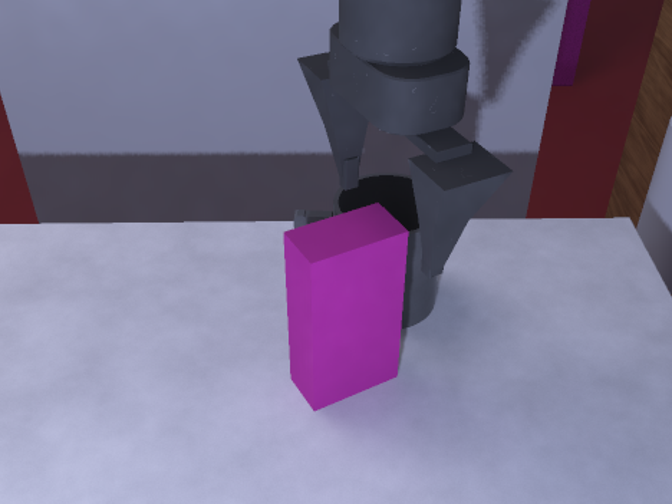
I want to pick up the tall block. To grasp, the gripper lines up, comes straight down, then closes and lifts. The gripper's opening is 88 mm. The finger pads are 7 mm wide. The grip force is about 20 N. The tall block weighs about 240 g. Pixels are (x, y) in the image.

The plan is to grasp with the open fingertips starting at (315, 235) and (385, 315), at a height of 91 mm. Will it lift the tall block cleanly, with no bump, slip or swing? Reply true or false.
true
